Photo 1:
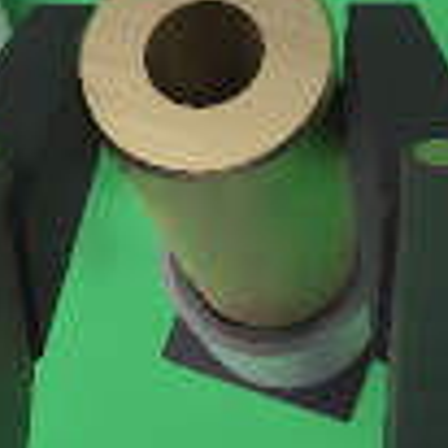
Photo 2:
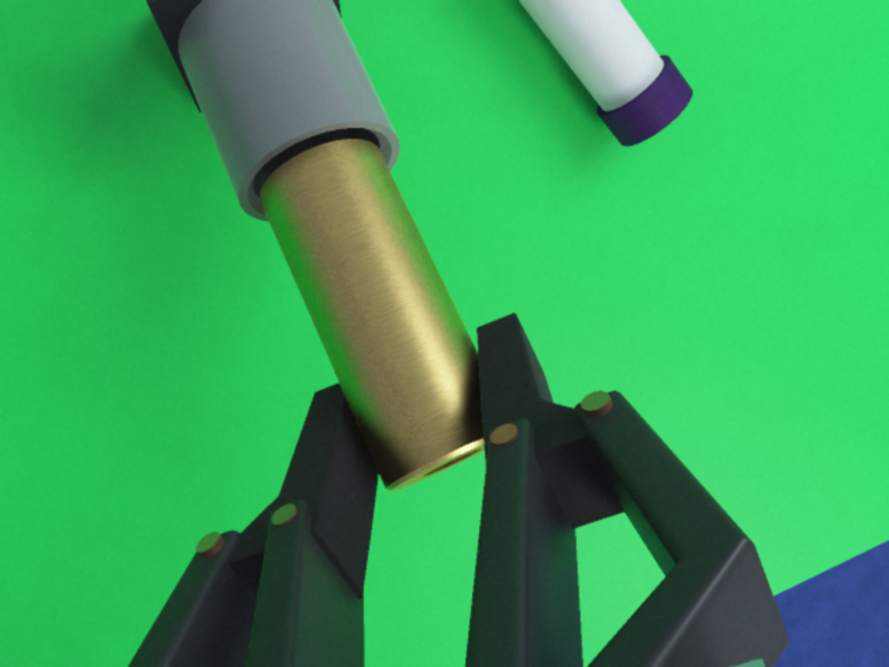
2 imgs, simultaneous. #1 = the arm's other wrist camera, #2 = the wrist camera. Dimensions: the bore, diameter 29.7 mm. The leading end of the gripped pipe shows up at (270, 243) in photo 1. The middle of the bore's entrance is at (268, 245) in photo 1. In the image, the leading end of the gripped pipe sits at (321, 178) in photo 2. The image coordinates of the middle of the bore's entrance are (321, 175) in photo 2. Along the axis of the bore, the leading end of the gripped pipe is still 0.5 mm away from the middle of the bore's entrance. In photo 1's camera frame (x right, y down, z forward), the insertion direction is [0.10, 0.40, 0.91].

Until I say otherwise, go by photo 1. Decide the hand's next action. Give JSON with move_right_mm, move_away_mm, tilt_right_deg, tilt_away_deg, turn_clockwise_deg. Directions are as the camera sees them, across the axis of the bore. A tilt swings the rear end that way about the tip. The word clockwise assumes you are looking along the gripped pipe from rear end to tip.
{"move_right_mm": -0.3, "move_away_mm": -0.1, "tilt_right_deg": 0, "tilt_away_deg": -2, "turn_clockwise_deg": 0}
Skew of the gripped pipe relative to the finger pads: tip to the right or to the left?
Right
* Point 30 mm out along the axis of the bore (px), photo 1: (248, 188)
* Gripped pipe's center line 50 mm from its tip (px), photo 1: (228, 122)
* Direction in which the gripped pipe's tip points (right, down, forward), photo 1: [0.11, 0.43, 0.90]
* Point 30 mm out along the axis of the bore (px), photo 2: (373, 294)
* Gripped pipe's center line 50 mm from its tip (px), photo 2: (414, 381)
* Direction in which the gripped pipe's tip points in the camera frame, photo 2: [-0.42, -0.88, 0.21]
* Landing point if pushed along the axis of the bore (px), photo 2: (320, 176)
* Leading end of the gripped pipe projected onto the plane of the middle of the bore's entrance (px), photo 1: (270, 244)
